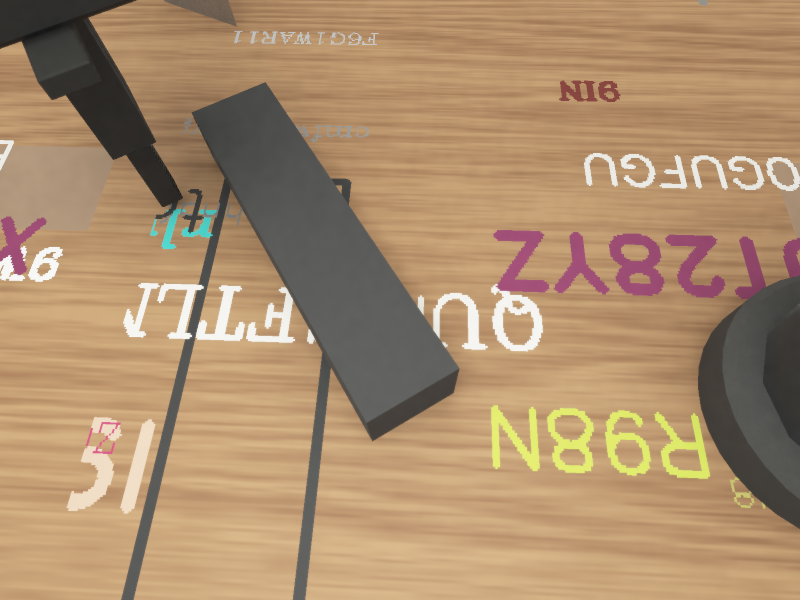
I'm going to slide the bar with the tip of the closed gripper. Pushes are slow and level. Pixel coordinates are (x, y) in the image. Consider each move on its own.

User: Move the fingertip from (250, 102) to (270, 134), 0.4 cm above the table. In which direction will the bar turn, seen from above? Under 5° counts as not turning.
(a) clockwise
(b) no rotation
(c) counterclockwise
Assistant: b

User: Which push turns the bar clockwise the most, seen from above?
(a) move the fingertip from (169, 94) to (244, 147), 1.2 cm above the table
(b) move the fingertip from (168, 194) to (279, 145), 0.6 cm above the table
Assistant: (b)

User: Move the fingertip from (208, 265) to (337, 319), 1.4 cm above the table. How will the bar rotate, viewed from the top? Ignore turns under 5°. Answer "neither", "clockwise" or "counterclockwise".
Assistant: counterclockwise

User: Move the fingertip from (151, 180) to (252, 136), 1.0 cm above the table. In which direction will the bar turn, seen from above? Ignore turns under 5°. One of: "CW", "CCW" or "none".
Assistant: CW

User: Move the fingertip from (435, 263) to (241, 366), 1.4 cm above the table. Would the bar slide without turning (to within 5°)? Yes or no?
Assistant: No

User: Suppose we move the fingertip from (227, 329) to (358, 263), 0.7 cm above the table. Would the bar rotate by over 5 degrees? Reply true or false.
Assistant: true

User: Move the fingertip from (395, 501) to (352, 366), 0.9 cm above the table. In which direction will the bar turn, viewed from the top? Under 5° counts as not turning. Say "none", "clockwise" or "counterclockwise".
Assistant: none

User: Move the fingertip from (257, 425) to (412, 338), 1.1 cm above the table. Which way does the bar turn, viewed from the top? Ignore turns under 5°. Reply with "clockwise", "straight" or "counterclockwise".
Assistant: counterclockwise
